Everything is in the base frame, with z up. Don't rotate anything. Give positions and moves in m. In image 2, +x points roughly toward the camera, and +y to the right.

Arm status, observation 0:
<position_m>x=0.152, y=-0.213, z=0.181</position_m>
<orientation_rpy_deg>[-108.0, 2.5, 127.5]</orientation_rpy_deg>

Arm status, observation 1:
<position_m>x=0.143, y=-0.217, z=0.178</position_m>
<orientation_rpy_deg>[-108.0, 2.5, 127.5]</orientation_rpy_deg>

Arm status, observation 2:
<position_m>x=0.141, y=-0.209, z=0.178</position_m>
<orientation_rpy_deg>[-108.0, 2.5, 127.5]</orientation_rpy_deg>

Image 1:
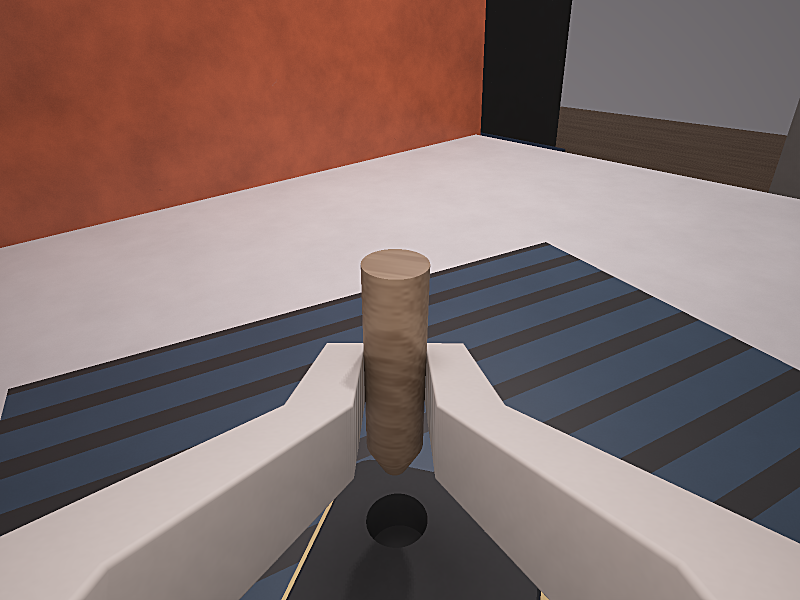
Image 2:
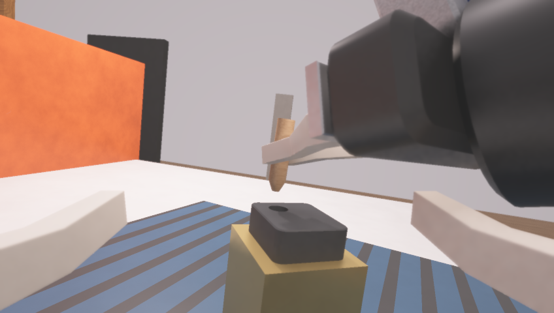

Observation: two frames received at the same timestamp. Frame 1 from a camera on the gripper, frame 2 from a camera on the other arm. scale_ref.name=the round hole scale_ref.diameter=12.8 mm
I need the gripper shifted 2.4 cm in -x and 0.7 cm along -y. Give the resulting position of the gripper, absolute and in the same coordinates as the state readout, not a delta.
x=0.117, y=-0.216, z=0.178

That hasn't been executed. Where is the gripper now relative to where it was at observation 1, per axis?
x=-0.002, y=0.008, z=0.000
